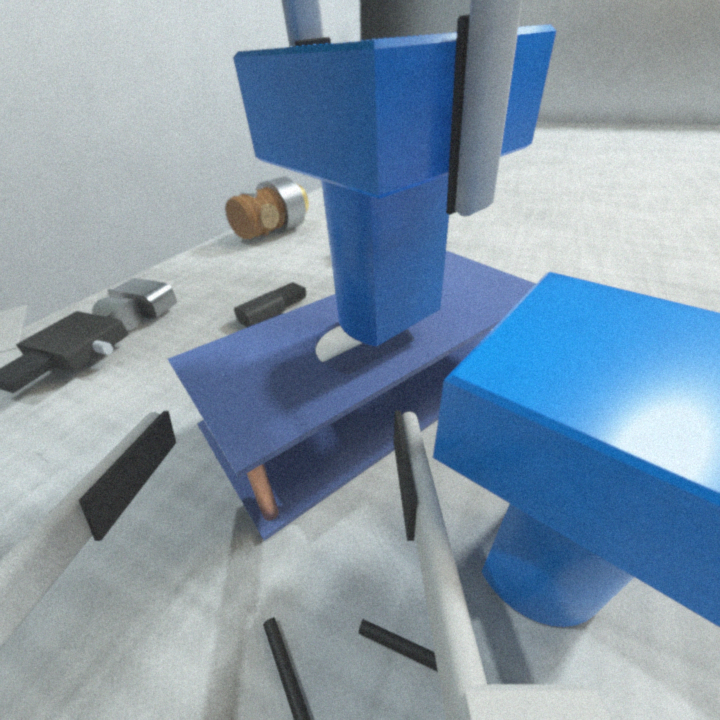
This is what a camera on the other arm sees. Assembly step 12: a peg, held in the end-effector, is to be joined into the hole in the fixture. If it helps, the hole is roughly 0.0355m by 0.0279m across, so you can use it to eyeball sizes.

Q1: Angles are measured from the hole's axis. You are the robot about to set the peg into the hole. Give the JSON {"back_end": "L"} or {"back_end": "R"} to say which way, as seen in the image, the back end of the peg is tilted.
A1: {"back_end": "L"}
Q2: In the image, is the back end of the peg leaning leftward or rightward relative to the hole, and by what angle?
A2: Leftward, 2°
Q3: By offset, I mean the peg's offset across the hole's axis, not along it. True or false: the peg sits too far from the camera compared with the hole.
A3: True
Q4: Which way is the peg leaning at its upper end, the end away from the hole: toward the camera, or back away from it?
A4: Toward the camera
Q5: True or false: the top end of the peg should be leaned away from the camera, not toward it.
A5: True
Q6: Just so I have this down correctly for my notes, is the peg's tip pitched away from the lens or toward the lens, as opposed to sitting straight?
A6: Away
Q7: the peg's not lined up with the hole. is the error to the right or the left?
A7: to the right
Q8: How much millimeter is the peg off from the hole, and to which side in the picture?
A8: 8.6 mm to the right
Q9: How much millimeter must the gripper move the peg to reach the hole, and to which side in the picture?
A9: 8.6 mm to the left
